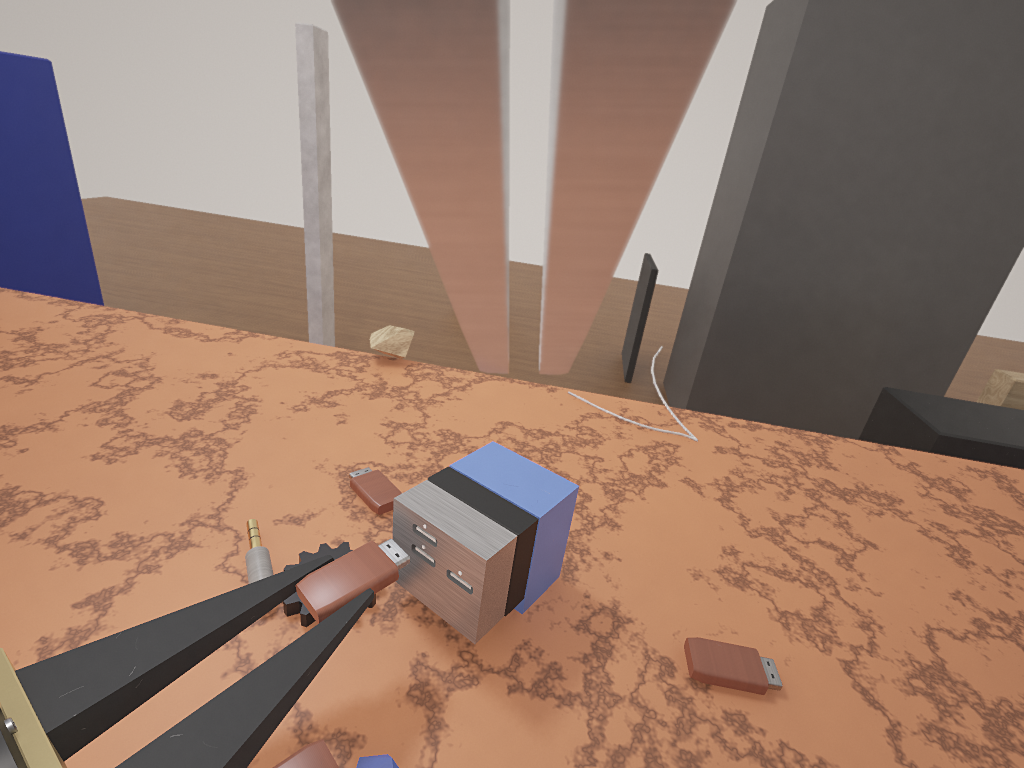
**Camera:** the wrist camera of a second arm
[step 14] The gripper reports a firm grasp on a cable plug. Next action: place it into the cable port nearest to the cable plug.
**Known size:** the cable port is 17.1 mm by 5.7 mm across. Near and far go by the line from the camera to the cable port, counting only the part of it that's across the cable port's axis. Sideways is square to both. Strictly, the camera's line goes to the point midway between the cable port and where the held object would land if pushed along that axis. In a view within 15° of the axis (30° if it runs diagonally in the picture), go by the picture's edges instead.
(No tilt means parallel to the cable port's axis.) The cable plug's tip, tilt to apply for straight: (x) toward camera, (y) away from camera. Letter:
y

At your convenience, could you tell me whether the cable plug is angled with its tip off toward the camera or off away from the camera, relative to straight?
Toward

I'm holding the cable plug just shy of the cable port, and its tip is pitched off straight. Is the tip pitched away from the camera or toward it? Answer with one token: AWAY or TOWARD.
TOWARD

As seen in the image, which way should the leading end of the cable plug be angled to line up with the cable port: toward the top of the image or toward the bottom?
top

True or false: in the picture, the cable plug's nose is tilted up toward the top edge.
False
